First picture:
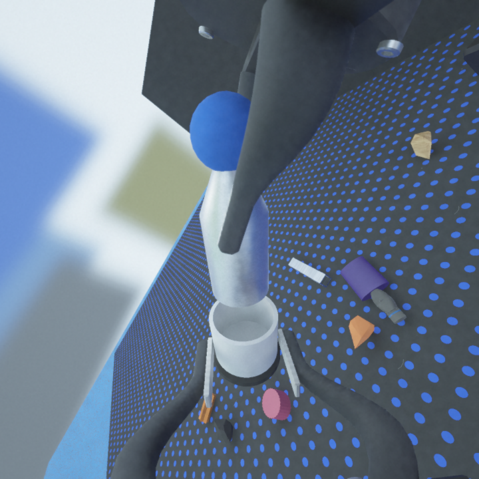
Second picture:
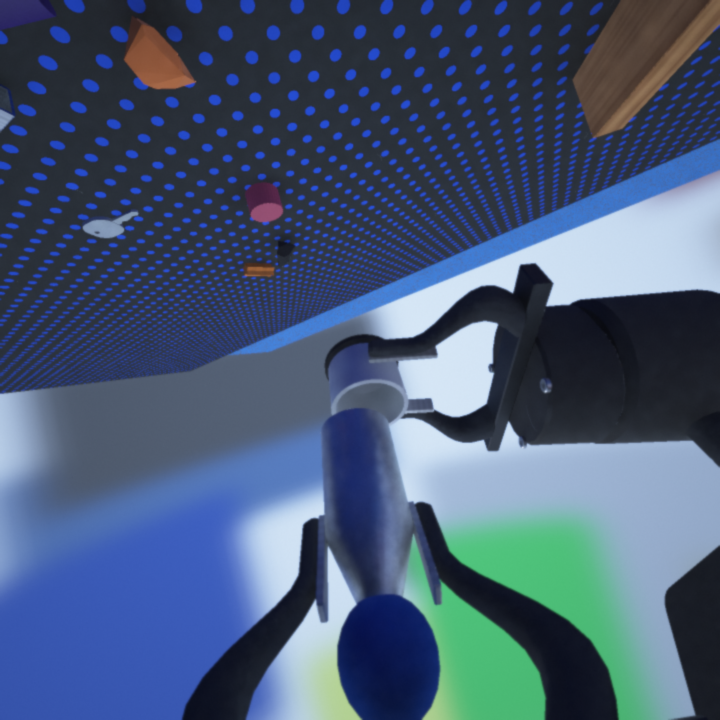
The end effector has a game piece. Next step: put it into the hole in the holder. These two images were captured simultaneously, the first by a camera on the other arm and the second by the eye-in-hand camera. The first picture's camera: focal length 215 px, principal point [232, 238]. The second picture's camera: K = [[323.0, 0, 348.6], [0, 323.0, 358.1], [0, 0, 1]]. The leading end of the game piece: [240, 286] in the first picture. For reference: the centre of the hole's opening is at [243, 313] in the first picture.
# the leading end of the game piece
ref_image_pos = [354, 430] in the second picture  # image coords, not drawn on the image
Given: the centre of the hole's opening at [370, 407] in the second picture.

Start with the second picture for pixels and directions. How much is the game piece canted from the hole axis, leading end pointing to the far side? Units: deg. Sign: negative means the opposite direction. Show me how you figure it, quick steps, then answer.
If it were straight, the game piece would be seen about 53° from end-on
It's seen about 53° from end-on
Its tail end leans 53 - 53 = 0°
Final answer: 0
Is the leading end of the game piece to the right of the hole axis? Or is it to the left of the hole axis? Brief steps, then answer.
Leading end at [354, 430], hole at [370, 407]
Gap along the axis ≈ 10.0 mm
Pushed straight in, it lands at [352, 410]
Its miss has a component of 18.3 px left
Scale that way ≈ 2.42 px/mm
Offset = 18.3 / 2.42 = 7.6 mm
Final answer: Left
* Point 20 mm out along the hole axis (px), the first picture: [240, 280]
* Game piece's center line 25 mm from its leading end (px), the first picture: [236, 241]
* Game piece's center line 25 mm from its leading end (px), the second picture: [363, 491]
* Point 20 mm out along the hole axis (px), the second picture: [378, 449]
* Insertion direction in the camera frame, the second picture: [-0.10, -0.64, 0.77]
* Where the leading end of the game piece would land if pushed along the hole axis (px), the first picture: [241, 301]
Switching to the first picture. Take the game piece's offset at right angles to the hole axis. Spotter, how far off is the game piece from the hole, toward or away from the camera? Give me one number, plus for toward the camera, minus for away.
-7.5 mm
